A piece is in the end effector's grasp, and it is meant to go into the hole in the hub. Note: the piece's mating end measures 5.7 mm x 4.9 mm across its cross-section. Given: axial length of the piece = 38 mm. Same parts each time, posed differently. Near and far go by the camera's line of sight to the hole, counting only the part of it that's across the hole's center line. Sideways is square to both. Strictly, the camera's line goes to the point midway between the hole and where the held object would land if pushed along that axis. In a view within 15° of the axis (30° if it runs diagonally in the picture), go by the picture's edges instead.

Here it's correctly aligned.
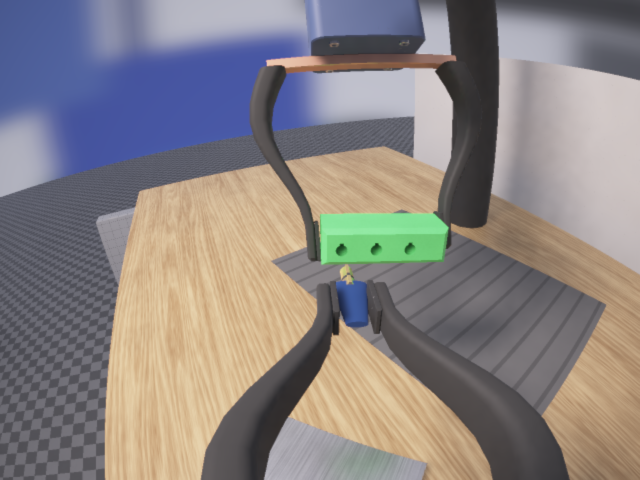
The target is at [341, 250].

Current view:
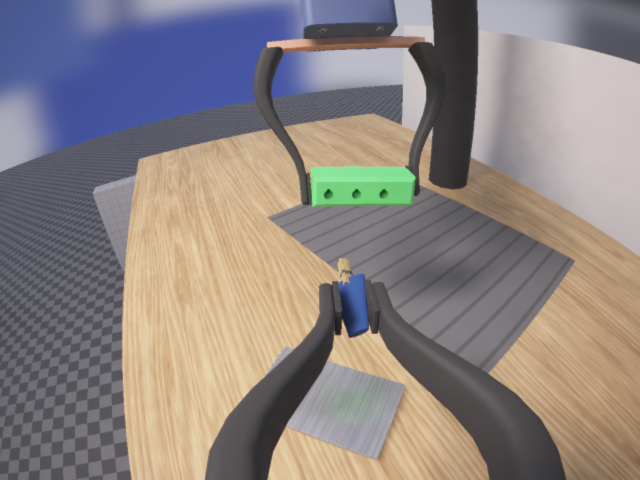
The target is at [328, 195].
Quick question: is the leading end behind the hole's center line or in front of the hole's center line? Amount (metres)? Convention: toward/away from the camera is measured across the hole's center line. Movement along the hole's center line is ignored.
Behind, 0.0037 m
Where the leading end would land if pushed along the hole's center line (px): [330, 200]

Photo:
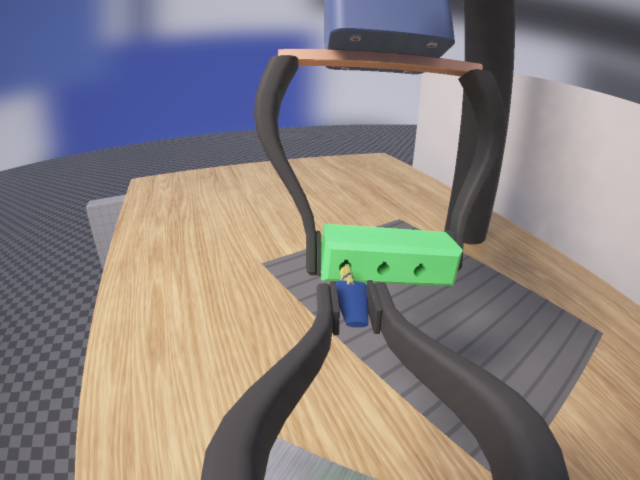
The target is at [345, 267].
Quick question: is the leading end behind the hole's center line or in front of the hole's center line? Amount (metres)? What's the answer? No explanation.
Behind, 0.0001 m
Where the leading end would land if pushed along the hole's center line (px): [345, 267]

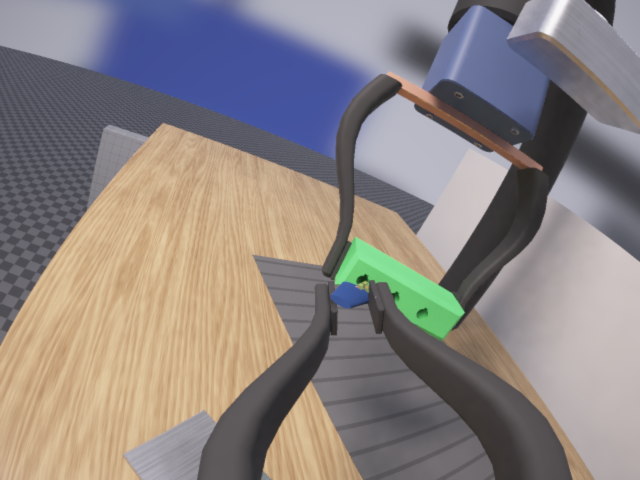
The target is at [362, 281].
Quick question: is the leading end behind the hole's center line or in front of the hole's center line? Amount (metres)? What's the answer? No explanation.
In front, 0.0002 m
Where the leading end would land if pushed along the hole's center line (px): [362, 281]

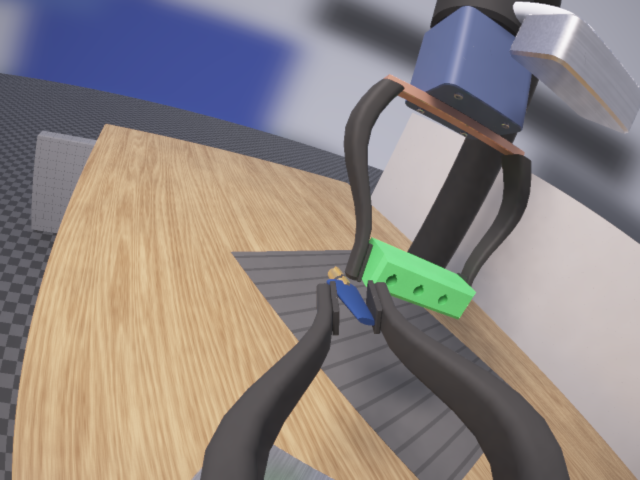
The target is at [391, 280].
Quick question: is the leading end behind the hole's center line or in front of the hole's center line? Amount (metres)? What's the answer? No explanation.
In front, 0.0254 m
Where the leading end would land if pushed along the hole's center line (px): [328, 261]

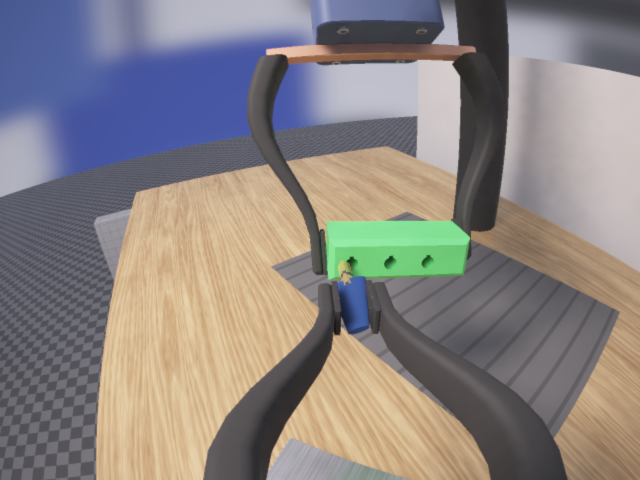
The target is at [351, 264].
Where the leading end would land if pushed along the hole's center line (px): [343, 265]

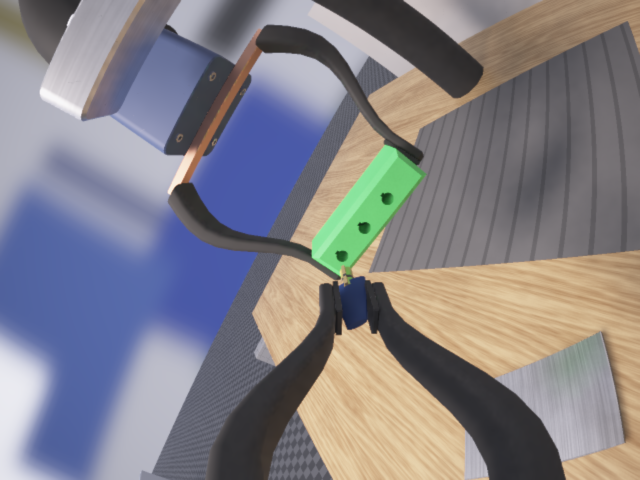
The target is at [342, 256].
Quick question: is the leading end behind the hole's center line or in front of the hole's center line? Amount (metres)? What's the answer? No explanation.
Behind, 0.0001 m
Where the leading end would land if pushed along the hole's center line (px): [342, 256]

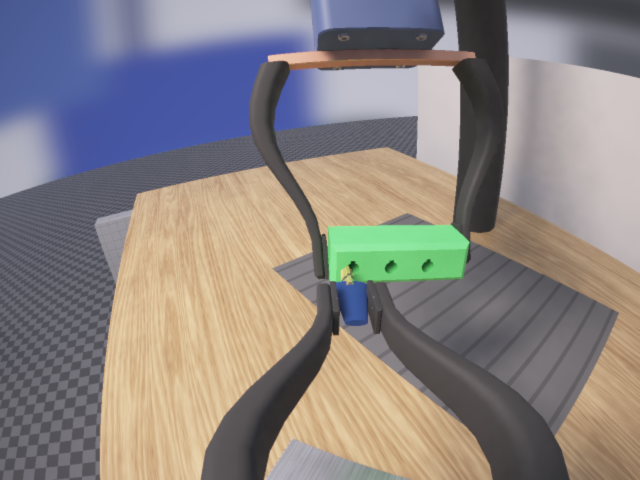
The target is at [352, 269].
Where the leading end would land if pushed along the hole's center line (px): [346, 270]
